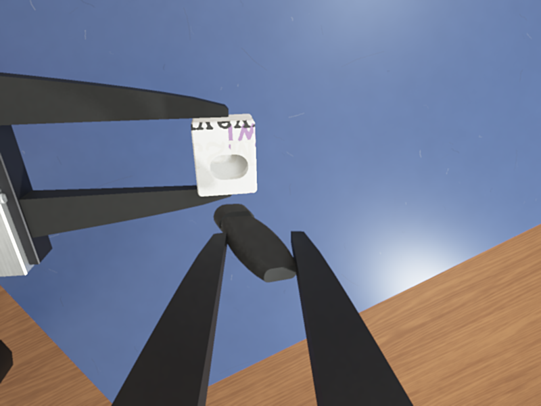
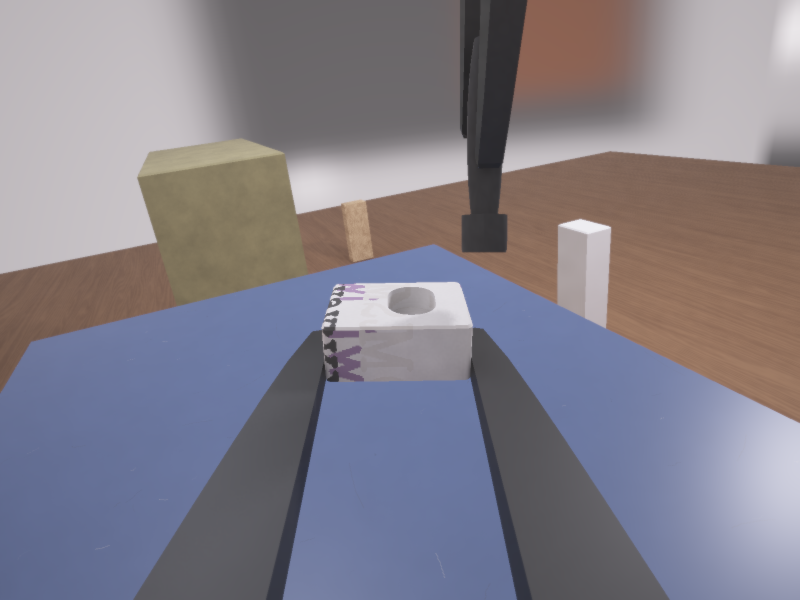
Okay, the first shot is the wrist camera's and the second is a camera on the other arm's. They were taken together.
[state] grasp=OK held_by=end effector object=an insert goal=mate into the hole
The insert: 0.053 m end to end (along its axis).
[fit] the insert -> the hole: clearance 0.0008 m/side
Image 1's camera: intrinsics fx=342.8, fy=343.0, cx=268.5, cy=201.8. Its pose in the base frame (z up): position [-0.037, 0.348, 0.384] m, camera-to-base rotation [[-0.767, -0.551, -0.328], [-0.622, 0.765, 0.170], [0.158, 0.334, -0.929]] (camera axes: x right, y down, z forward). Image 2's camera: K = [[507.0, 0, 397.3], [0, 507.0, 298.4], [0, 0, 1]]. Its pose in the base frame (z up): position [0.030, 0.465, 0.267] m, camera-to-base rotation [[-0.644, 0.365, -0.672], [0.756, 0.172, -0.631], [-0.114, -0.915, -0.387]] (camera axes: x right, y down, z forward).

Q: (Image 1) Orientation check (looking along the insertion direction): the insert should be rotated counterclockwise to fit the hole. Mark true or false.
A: True

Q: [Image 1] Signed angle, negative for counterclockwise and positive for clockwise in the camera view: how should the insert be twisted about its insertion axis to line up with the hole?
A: -10°

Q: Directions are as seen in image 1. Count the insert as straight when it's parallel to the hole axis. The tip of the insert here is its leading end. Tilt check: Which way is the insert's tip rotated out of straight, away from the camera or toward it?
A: The tip is rotated 2° toward the camera.

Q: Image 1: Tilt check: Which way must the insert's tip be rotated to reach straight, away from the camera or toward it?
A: The tip must be rotated 2° away from the camera.

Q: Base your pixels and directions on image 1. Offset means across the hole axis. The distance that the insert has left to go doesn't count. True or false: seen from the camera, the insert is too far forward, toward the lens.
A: False

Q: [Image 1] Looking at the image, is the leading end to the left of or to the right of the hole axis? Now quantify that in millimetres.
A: 2.4 mm left

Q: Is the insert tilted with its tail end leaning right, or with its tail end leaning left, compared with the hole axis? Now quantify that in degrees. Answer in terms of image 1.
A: 18° right

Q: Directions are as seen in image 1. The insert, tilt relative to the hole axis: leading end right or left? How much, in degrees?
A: 18° left

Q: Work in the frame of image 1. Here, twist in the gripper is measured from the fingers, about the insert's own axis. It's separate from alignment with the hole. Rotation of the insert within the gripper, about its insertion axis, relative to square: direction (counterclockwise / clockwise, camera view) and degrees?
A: clockwise, 10°

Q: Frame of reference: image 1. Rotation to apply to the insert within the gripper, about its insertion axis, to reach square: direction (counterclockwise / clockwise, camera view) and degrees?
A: counterclockwise, 10°

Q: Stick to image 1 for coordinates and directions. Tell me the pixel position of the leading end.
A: [230, 214]

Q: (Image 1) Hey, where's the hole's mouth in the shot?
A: [229, 167]

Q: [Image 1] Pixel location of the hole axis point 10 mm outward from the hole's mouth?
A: [230, 174]

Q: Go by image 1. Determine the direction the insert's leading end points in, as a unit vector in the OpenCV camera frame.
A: [-0.45, -0.39, 0.80]

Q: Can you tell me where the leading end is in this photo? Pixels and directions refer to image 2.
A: [484, 252]

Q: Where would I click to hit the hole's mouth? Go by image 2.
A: [411, 299]

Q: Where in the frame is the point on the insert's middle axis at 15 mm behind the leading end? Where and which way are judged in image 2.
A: [484, 196]

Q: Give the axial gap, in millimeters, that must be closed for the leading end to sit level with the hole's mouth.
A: 14.3 mm

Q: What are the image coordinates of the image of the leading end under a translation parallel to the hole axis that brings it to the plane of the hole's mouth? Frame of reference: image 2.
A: [481, 300]

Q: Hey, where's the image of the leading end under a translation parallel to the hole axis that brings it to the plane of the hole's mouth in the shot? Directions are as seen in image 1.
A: [229, 202]

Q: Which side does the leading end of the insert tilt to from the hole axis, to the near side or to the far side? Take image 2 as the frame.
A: near side
